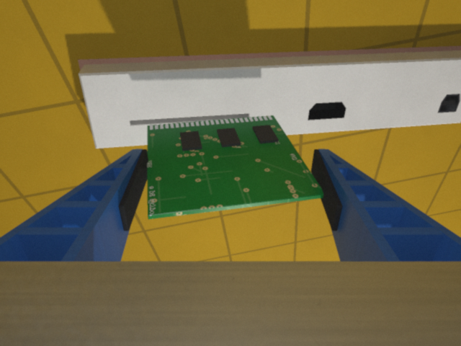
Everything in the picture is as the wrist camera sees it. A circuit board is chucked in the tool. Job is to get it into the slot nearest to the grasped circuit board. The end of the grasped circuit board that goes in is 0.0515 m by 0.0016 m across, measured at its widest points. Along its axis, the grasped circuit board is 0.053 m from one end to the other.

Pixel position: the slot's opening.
[190, 119]

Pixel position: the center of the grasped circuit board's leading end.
[212, 121]

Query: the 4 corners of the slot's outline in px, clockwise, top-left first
[130, 120], [248, 113], [248, 117], [130, 125]

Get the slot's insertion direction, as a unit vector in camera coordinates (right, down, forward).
[-0.16, -0.53, 0.83]

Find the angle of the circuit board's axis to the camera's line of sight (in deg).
28.0

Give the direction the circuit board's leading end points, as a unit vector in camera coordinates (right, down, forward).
[-0.19, -0.57, 0.80]

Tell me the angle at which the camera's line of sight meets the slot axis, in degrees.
24.1

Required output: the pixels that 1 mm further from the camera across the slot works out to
2.1

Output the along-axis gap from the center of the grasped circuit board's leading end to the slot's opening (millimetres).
12

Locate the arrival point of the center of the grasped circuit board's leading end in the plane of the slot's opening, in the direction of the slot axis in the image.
[208, 110]

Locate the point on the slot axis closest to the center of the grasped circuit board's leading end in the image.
[192, 131]

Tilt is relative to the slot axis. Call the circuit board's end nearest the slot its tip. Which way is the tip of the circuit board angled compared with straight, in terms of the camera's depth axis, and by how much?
Toward the camera, 2.7°

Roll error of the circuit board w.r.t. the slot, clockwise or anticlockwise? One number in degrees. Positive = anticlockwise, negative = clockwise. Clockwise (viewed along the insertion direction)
+0.4

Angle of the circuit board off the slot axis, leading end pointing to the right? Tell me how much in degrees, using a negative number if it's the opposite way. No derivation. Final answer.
-1.1

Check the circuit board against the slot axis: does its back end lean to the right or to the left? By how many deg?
1.1 degrees right

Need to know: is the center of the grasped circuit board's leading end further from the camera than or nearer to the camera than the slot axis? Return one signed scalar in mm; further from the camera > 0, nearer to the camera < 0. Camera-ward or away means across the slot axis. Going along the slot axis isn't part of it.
-2

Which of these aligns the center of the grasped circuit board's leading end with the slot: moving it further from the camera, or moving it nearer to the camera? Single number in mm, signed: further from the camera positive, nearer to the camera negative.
+2

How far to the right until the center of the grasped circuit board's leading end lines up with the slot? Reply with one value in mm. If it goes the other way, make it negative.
-9

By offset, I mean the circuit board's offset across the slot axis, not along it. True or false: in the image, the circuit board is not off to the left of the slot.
True
